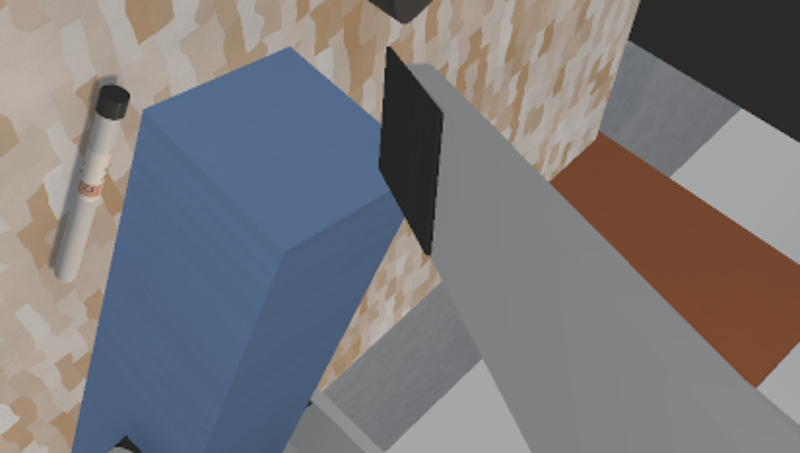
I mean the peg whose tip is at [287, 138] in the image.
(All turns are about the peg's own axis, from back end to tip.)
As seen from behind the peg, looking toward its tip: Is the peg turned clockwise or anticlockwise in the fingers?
Anticlockwise
